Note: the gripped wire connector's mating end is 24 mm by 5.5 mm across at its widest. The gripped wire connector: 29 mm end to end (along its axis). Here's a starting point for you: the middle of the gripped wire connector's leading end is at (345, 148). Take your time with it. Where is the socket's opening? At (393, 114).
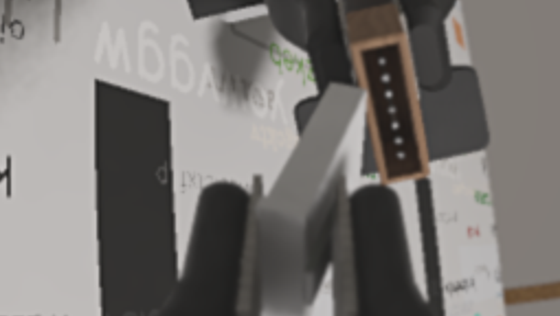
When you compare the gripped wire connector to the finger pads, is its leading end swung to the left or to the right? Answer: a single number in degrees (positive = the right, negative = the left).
19

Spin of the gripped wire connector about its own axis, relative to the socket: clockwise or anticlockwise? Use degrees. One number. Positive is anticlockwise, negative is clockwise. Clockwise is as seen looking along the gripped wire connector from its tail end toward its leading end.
-15

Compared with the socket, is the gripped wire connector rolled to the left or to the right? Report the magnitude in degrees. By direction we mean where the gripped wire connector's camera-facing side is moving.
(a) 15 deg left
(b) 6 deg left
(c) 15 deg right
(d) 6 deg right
c

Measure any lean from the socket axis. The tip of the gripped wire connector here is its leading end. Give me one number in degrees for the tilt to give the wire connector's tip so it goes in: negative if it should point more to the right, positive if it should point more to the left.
+19°

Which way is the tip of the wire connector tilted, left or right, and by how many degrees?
Right, 19 degrees

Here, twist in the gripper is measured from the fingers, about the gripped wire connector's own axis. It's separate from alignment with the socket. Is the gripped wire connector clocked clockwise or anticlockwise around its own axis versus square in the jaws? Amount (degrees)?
0 deg

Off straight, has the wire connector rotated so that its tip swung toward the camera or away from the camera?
Toward the camera

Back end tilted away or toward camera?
away

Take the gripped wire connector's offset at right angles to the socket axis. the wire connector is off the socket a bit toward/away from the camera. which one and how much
away, 2.7 mm

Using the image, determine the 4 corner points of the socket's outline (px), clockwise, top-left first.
(358, 50), (399, 41), (423, 172), (387, 180)

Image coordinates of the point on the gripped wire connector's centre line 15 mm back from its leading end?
(316, 210)

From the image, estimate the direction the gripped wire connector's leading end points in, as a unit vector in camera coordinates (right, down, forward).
[0.35, -0.52, 0.78]

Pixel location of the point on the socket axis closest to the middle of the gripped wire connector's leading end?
(395, 125)
